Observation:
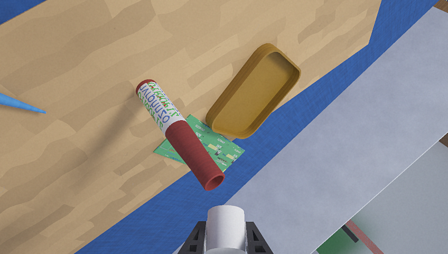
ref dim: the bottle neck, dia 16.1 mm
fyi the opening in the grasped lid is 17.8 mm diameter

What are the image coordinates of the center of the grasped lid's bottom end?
(225, 212)

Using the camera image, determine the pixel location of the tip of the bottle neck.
(215, 182)

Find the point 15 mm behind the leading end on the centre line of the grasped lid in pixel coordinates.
(225, 237)

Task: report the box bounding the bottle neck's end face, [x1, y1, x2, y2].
[204, 174, 225, 191]

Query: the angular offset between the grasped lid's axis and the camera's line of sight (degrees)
68

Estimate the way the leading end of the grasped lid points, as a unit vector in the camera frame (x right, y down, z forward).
[0.01, -0.79, 0.62]

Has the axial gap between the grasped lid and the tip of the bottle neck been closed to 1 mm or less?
no

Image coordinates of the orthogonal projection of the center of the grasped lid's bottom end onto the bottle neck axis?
(234, 208)

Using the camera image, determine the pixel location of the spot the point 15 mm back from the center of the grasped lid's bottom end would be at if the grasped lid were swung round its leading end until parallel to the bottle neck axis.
(240, 233)

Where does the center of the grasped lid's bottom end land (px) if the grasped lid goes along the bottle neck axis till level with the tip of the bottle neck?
(206, 185)

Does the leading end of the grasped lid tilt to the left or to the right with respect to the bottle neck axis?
right

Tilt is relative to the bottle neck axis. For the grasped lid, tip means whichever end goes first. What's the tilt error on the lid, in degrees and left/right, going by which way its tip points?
34° right

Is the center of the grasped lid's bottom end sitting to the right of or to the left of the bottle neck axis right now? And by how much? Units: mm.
5 mm left

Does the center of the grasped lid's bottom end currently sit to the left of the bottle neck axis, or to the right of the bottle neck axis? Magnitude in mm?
5 mm left
